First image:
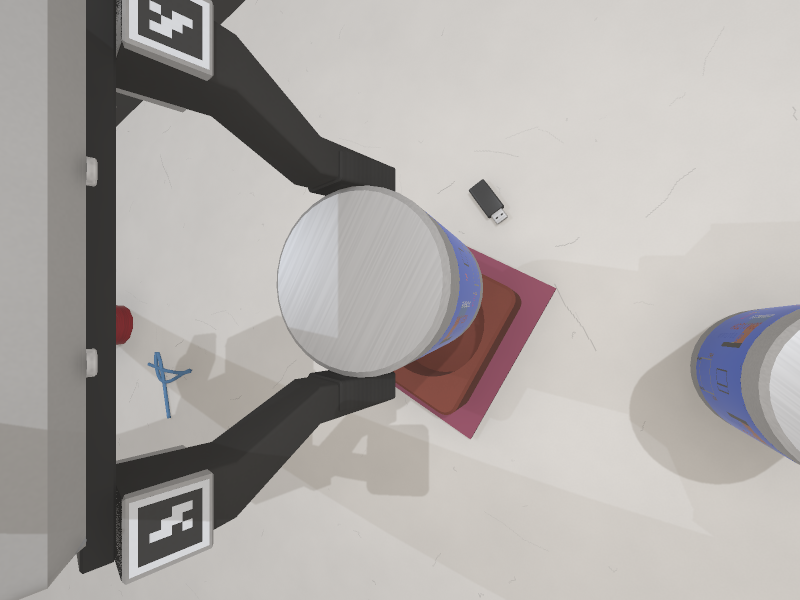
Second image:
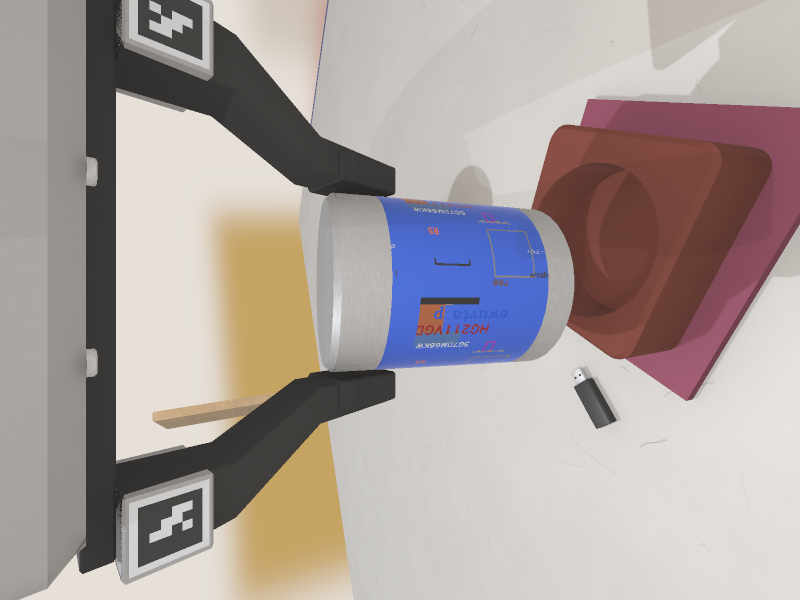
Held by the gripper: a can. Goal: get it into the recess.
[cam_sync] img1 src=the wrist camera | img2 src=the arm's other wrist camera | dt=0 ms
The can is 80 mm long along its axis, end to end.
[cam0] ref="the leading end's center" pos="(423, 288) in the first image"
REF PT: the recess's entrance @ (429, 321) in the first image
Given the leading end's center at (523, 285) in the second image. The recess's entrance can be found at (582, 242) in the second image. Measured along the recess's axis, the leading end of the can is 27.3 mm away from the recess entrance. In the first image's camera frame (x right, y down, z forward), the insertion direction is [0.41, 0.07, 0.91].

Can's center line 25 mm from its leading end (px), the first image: (408, 287)
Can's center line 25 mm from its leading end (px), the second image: (468, 285)
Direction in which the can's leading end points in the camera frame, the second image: [0.96, 0.00, 0.30]
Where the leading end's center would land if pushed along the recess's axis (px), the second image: (573, 282)
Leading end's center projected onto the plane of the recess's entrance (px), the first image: (440, 293)
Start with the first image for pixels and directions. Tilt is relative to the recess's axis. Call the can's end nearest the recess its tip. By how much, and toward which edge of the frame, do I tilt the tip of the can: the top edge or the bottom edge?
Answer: 3° toward the bottom edge
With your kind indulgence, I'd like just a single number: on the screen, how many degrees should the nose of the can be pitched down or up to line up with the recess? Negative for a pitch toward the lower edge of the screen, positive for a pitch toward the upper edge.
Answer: -3°
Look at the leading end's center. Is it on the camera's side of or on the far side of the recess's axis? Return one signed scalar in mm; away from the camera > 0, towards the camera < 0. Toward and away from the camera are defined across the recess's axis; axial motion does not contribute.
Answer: -3.2
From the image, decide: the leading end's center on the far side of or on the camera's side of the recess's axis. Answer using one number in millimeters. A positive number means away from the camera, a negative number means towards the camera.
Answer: -3.2
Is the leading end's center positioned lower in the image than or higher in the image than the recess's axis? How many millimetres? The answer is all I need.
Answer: 17.1 mm higher
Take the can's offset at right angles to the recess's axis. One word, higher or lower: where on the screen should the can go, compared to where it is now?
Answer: lower
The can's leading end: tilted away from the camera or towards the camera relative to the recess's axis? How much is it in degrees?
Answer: 5° away
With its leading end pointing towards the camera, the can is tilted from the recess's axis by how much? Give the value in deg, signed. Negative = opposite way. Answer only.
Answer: -5
